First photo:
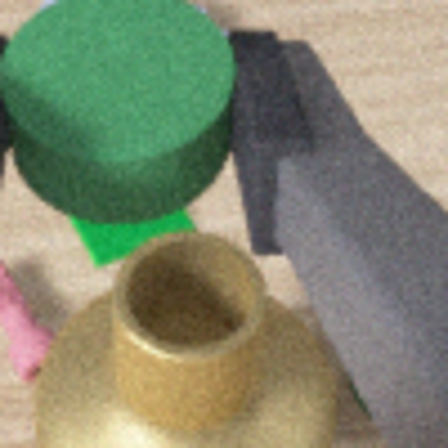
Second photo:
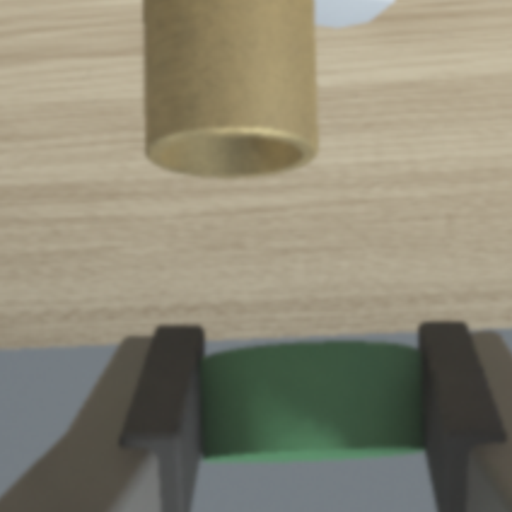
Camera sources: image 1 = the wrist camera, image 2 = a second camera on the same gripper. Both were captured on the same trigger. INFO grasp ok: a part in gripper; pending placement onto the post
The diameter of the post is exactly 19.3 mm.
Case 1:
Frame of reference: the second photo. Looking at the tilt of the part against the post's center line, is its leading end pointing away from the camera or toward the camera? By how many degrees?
0°
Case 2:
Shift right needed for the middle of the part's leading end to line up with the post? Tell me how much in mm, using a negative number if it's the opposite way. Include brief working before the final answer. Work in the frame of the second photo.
Leading end at (309, 356), post at (232, 156)
Gap along the axis ≈ 21.7 mm
Pushed straight on, it lands at (304, 172)
Its miss has a component of 72.3 px right
Scale that way ≈ 8.76 px/mm
Offset = 72.3 / 8.76 = 8.3 mm
Answer: -8.3
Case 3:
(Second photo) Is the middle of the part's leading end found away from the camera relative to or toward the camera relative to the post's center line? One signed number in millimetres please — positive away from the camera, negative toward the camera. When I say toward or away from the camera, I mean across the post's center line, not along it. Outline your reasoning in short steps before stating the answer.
The second photo: leading end at (309, 356), post at (232, 156)
The first photo: leading end at (120, 135), post at (189, 292)
Let g be the gap along the axis, d the offset away from the second photo's camera, and s the offset to the right in the second photo
s ≈ 8.3 mm
In the second photo it looks 22.8 mm out along the axis: 0.96 g + 0.27 d - 0.01 s = 22.8
In the first photo it looks 17.6 mm out along the axis: 0.54 g + 0.84 d - 0.04 s = 17.6
Solving: g = 21.8 mm, d = 7.4 mm
Answer: 7.4
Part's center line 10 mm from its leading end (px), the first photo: (117, 78)
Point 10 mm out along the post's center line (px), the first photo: (191, 247)
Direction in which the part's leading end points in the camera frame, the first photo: [0.04, 0.66, 0.75]
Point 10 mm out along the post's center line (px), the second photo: (234, 244)
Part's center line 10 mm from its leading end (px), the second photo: (313, 442)
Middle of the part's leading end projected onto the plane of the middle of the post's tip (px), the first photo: (124, 243)
